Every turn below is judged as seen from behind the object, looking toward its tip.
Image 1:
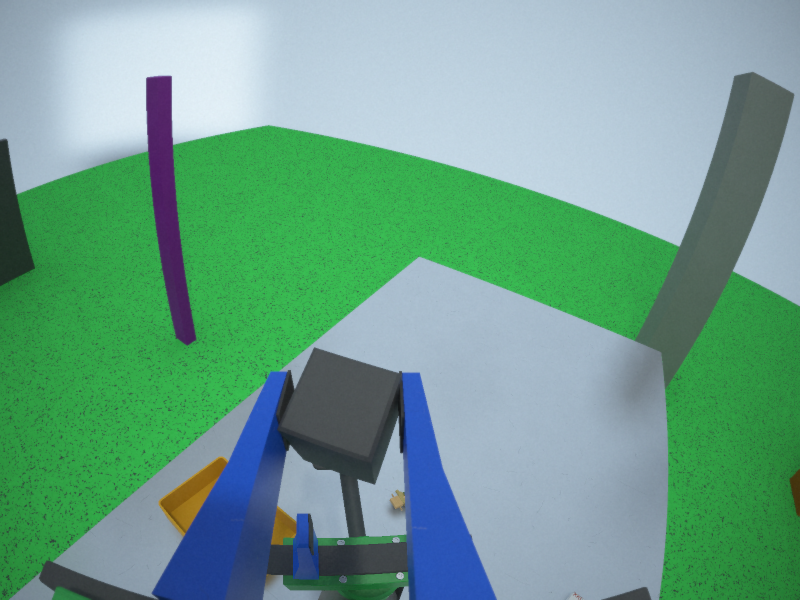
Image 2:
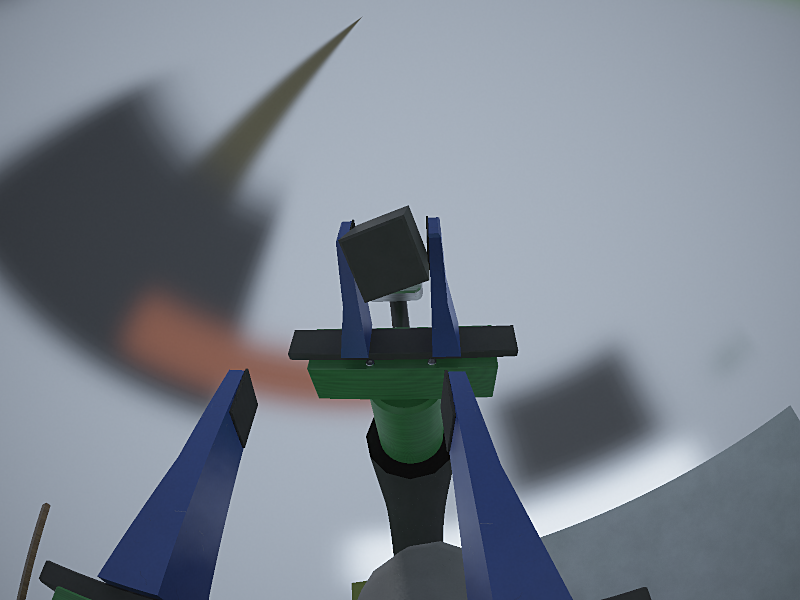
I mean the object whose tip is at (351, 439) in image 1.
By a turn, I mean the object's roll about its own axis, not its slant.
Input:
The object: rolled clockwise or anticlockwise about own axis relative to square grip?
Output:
clockwise

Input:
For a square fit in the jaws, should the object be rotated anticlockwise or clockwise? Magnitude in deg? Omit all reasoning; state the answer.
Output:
18° anticlockwise
